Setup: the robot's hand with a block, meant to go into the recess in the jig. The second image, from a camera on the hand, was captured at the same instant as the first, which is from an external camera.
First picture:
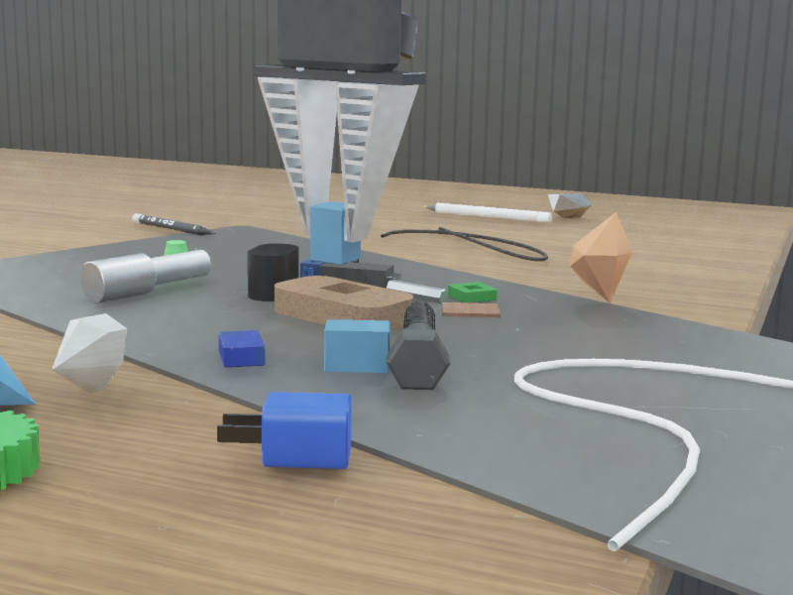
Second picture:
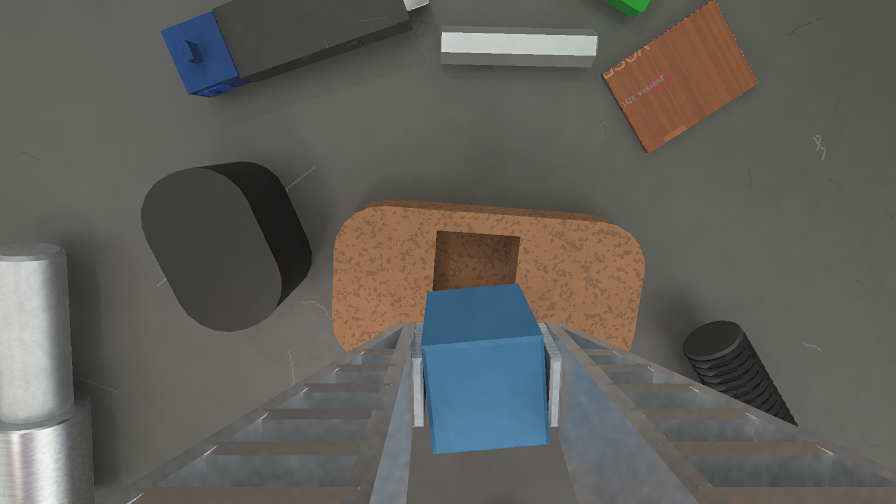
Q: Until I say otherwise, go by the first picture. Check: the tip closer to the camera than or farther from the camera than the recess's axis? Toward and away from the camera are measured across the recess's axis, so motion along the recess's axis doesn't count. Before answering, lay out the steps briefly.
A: The first picture: tip at (335, 260), recess at (345, 288)
The second picture: tip at (476, 329), recess at (475, 273)
Let g be the gap along the axis, d the offset away from the first picture's camera, and s the offset to the right in the first picture
s ≈ -5.4 mm
In the first picture it looks 15.2 mm out along the axis: 0.97 g + 0.23 d = 15.2
In the second picture it looks 12.1 mm out along the axis: 0.27 g - 0.87 d - 0.42 s = 12.1
Solving: g = 17.1 mm, d = -6.0 mm
Answer: Closer
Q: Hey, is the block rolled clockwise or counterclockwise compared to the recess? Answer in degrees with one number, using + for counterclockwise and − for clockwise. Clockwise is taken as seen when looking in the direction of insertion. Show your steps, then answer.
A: Across its tip, its midline runs from (321, 258) to (349, 262)
Matched to the recess, that would run from (323, 257) to (348, 262)
So it's rolled about 10° counterclockwise
Answer: 10
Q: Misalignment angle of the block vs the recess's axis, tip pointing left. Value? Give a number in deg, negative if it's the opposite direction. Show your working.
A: Tip at (335, 260)
30 mm back along its center line: (336, 205)
If it were straight, that would be at (336, 205)
The difference has a component of 0.0 px left
At about 1.85 px/mm, that's 0.0 / 1.85 = 0.0 mm
Its back end leans asin(0.0 / 30) = 0° that way
Answer: 0
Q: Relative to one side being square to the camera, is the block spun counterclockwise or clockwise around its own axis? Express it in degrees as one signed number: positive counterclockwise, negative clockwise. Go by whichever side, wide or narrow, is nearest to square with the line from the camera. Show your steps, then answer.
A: Across its tip, its midline runs from (321, 258) to (349, 262)
Square to the camera, that would run from (318, 259) to (352, 260)
So it's rolled about 33° clockwise
Answer: -33
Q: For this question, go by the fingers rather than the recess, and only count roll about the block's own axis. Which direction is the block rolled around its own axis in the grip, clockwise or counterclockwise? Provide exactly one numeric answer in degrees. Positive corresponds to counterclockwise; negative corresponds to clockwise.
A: 6
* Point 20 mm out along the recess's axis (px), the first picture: (345, 252)
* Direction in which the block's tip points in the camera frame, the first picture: [-0.02, 0.97, 0.24]
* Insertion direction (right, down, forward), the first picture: [-0.02, 0.97, 0.24]
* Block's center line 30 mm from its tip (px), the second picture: (486, 397)
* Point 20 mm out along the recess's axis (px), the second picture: (480, 298)
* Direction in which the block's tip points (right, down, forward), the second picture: [0.00, -0.22, 0.98]
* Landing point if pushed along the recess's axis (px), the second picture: (472, 304)
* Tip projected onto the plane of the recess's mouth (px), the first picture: (335, 290)
